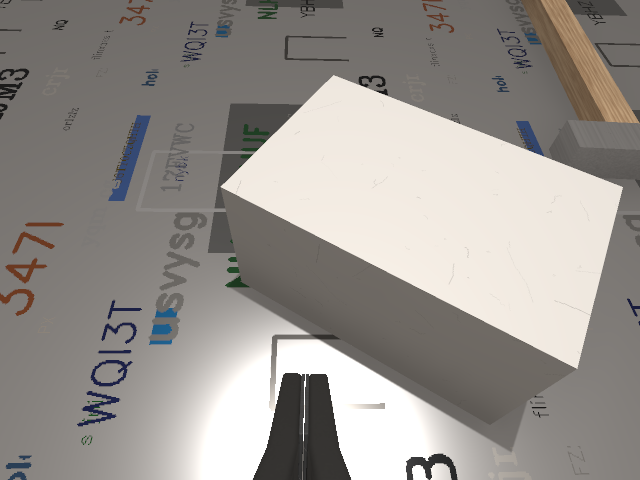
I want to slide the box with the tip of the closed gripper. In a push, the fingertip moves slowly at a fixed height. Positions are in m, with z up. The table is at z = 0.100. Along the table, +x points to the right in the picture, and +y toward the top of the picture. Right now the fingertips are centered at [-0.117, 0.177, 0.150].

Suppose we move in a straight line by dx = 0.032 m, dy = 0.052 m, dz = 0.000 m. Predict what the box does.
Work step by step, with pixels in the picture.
The push goes from [304, 399] to [389, 260].
In the picture, it goes mostly up.
The center of mass is at [407, 240]. Projected to the push's height, it's at [414, 220].
The push's line passes through the center of mass.
Pushing up, through the center of mass, slides it with almost no turn.
Answer: It slides along with almost no turn.
